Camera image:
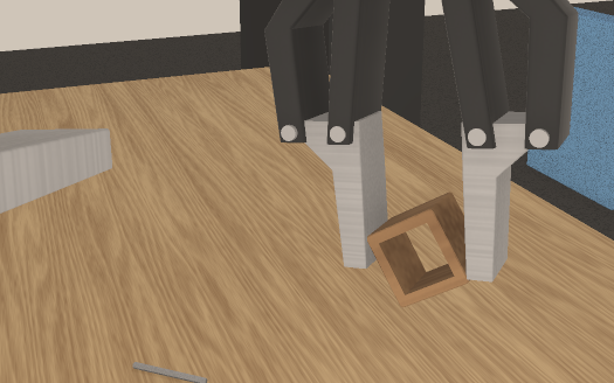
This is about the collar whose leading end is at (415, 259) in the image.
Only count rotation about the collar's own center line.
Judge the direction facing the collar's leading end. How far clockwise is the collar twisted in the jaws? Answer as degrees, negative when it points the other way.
-26
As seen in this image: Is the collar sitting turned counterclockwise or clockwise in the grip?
Counterclockwise
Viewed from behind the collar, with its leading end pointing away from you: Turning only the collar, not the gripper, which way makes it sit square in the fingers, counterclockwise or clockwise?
Counterclockwise
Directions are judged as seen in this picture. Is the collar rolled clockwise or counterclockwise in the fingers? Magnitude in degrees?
Counterclockwise, 26°
